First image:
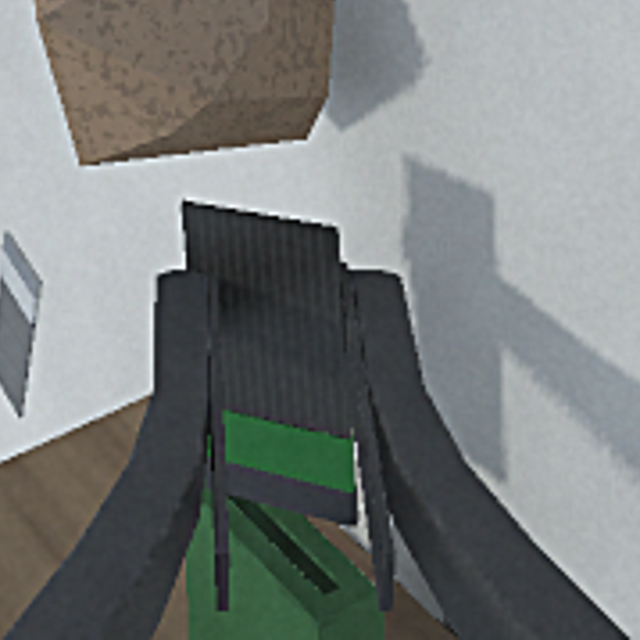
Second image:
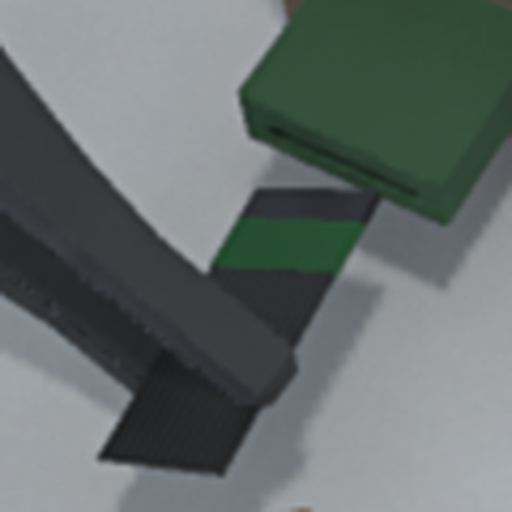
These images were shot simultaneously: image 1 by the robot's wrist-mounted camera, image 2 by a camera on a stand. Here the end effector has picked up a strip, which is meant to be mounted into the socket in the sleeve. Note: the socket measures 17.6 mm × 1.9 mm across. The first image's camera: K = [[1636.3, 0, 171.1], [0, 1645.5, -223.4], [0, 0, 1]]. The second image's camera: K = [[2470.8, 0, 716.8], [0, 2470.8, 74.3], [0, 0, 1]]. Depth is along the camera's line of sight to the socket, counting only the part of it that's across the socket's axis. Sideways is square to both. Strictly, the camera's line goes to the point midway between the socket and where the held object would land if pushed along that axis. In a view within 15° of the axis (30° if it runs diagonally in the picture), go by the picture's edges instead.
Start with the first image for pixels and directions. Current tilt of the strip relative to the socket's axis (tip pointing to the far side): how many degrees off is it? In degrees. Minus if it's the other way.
-4
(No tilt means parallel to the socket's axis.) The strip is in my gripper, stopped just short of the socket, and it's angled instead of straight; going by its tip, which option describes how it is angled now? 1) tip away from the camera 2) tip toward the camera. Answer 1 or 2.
2
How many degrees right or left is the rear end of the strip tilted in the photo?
3° left.
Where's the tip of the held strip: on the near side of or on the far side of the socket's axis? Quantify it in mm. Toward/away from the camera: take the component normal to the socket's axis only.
near side, 0.1 mm
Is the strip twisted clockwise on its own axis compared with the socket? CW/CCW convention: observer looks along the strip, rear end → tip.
no
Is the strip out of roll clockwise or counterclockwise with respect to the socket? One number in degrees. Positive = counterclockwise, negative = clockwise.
30
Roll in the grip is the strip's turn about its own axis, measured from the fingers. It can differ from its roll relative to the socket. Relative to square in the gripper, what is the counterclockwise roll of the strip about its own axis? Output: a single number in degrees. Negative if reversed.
-27
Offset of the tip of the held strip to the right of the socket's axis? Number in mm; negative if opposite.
0.2
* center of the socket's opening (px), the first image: (279,535)
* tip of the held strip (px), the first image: (280,504)
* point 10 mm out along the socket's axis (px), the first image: (277,454)
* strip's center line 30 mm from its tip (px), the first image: (259,240)
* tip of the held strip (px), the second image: (318,191)
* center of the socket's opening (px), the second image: (340,162)
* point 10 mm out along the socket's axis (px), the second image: (287,238)
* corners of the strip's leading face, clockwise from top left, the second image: (255,186), (377,189), (383,196), (261,193)
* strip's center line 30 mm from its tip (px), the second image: (172,442)
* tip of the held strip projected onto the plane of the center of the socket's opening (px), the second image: (338,162)
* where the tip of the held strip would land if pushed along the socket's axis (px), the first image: (281,535)
